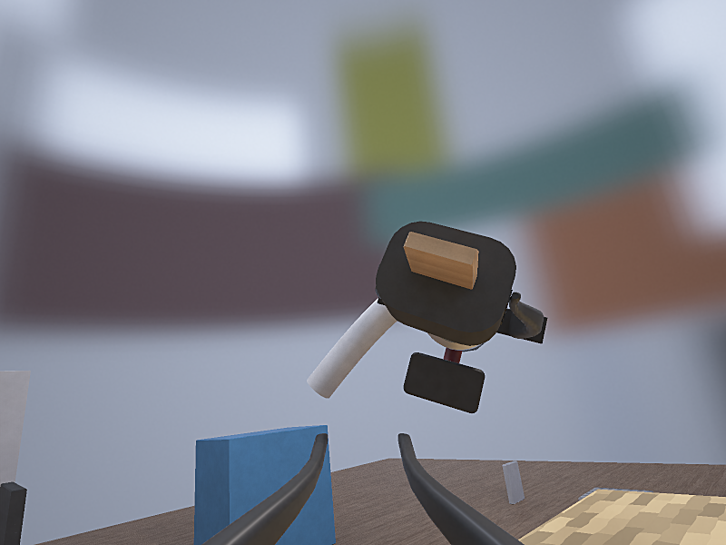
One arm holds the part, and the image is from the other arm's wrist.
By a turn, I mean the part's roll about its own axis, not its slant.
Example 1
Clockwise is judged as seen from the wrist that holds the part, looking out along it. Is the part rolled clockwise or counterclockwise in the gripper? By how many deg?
5° counterclockwise
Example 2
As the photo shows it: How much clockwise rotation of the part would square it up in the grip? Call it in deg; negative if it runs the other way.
-5
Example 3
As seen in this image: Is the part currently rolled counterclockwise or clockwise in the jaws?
Clockwise
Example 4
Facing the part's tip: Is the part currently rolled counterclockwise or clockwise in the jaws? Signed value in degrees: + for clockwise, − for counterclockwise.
5
